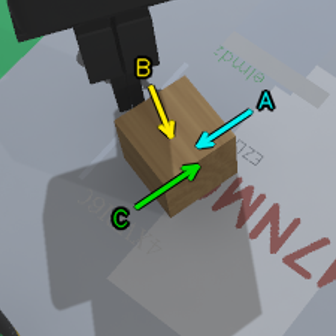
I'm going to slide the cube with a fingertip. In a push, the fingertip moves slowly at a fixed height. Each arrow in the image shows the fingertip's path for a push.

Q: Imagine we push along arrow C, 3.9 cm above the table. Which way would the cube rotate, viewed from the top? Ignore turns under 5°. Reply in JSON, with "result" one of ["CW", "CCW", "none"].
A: {"result": "CCW"}

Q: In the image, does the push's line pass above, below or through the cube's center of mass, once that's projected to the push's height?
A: Below it

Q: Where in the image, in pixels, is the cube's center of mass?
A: (177, 147)

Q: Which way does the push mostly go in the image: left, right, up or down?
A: right

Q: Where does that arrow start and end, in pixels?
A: From (137, 206) to (197, 166)
